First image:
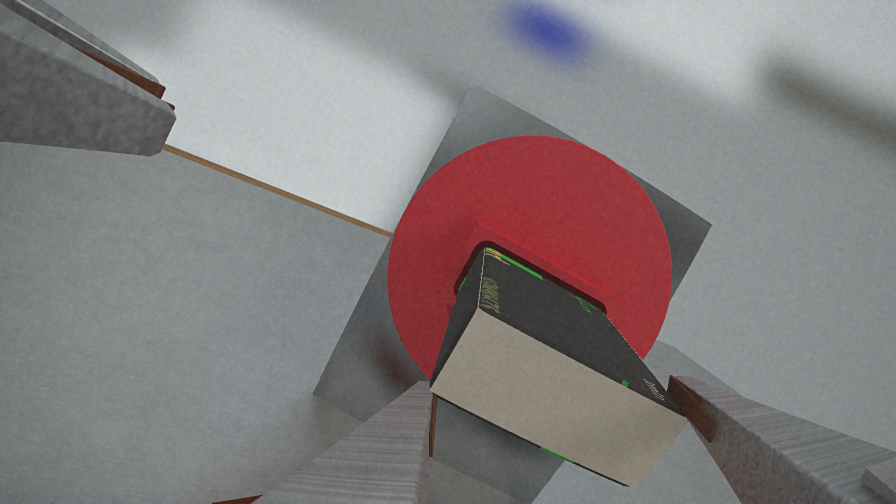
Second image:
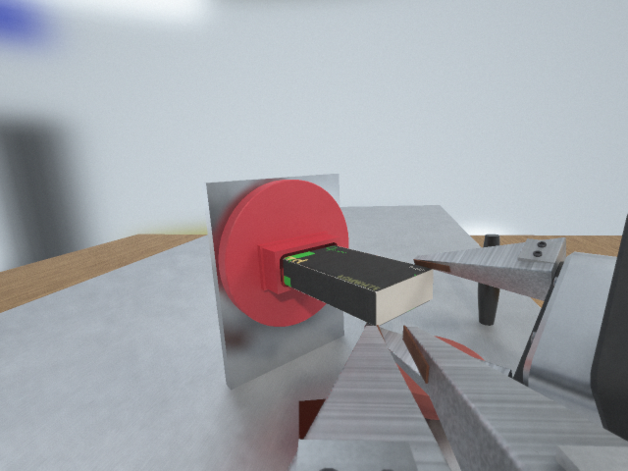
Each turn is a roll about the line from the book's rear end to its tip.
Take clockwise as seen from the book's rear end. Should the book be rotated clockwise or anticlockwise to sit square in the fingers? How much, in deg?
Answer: 28 degrees anticlockwise
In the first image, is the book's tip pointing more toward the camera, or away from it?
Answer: Away
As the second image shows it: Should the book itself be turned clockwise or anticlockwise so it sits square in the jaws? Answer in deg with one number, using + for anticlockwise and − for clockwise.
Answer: 28
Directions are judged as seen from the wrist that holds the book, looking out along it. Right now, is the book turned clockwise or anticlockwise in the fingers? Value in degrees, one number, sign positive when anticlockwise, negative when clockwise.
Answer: -28
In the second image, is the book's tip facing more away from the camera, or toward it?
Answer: Away
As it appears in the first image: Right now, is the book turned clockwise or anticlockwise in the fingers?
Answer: Clockwise
